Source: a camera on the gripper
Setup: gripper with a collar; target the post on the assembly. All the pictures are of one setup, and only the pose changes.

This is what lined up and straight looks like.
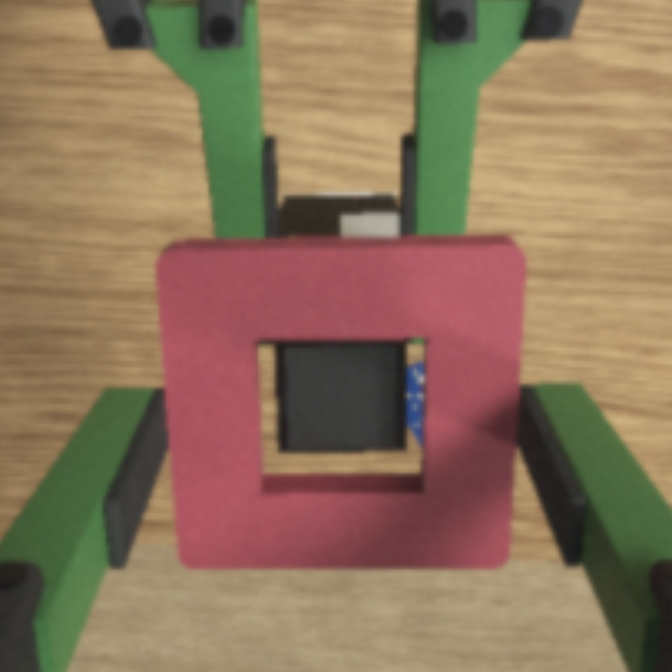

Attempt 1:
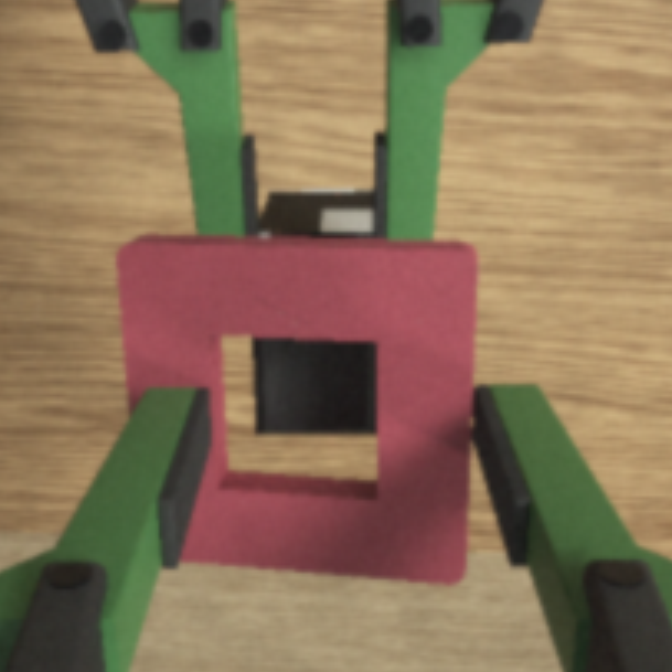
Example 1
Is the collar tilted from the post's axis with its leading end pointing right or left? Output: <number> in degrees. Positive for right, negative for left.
10
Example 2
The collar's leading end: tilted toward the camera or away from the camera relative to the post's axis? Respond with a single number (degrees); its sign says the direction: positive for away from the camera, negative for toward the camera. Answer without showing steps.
1
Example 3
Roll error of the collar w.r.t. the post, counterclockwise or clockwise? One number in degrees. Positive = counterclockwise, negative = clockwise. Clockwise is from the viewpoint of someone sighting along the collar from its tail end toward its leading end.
0
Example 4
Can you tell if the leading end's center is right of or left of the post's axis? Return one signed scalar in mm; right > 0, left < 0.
-1.9
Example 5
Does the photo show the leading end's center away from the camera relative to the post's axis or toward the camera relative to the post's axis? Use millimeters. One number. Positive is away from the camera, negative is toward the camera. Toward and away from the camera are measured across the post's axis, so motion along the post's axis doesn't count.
-0.5
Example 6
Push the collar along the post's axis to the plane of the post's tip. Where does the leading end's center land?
(304, 378)
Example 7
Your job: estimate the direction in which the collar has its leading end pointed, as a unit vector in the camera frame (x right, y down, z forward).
[0.19, -0.31, 0.93]
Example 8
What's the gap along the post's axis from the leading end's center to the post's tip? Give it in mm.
10.4 mm
